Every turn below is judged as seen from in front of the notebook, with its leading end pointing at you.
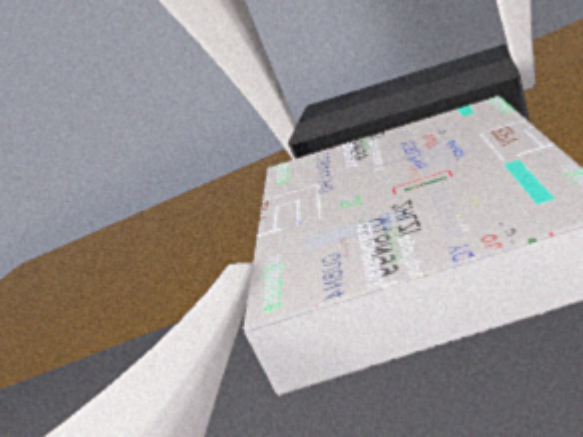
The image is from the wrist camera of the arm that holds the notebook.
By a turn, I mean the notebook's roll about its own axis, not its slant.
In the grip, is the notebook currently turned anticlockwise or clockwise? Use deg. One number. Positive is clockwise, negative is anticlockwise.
+12.9

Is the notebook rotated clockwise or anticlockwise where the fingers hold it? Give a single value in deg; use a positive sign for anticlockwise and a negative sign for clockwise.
-12.9
